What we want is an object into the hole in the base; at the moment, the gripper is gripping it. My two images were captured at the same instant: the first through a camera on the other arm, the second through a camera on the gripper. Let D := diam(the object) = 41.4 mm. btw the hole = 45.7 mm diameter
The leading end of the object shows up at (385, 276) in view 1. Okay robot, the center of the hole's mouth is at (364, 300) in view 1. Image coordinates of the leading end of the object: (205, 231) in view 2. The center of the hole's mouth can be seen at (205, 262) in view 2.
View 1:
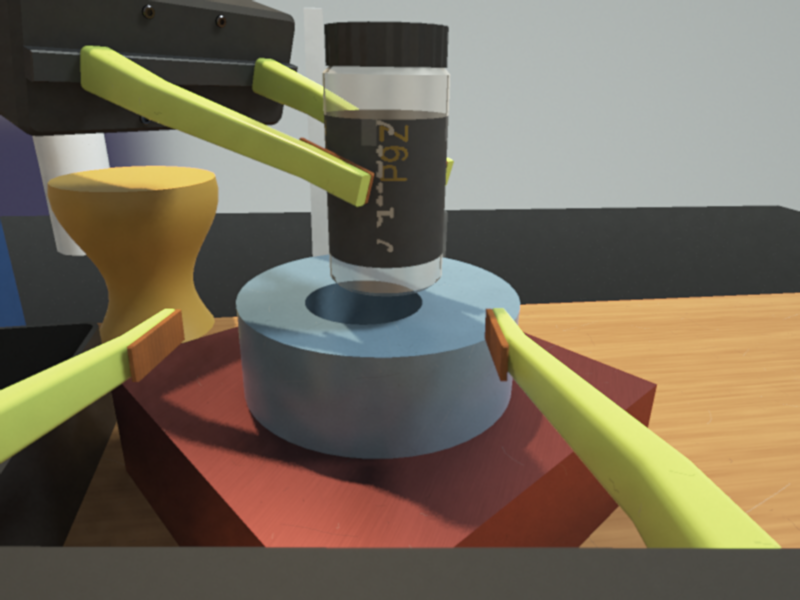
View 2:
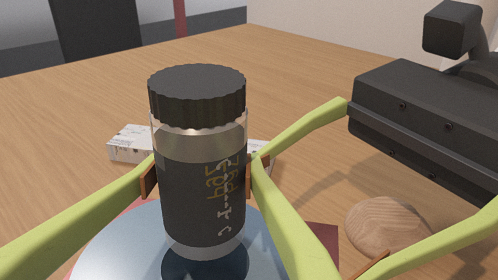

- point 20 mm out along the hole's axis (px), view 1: (364, 251)
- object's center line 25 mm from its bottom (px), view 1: (386, 211)
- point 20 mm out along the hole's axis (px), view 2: (203, 234)
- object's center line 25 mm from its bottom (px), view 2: (203, 194)
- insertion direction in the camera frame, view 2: [0.00, 0.85, 0.52]
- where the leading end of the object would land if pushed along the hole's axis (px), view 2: (207, 247)
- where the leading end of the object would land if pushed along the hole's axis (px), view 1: (385, 306)

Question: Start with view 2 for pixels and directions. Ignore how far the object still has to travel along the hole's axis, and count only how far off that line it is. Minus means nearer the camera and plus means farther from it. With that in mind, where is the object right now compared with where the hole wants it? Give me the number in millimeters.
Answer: +10.1 mm

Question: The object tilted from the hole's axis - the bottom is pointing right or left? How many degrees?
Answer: 1 degree left
